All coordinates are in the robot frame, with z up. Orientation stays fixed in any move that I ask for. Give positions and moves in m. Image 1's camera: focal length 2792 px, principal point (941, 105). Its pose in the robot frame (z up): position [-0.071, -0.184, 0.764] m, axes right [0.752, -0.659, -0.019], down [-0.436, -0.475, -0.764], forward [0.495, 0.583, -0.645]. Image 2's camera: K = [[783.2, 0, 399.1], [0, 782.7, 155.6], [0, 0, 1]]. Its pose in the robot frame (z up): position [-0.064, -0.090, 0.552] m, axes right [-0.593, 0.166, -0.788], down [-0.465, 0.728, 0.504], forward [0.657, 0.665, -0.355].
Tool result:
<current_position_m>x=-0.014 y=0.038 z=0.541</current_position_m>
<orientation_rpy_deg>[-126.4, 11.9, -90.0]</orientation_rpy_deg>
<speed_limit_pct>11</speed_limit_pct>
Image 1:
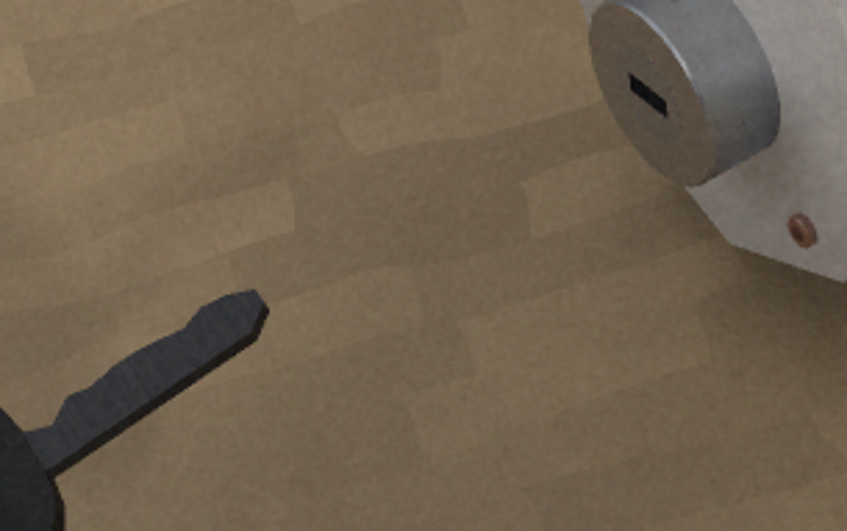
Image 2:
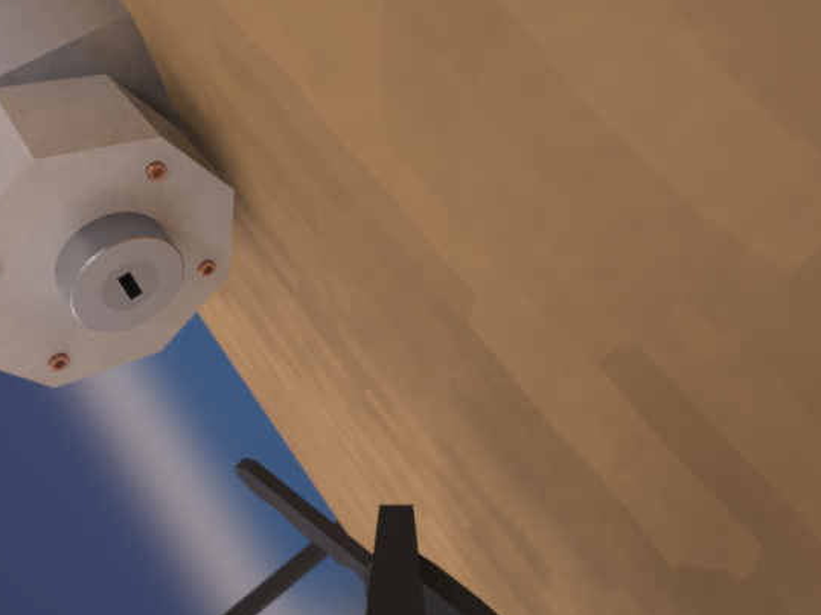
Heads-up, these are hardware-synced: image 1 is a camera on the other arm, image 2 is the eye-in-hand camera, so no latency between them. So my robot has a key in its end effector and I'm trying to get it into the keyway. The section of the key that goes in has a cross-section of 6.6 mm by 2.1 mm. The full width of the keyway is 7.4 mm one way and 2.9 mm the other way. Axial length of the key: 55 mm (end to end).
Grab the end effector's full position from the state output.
x=-0.014 y=0.038 z=0.541
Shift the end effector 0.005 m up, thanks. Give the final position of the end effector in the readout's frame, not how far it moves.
x=-0.014 y=0.038 z=0.546
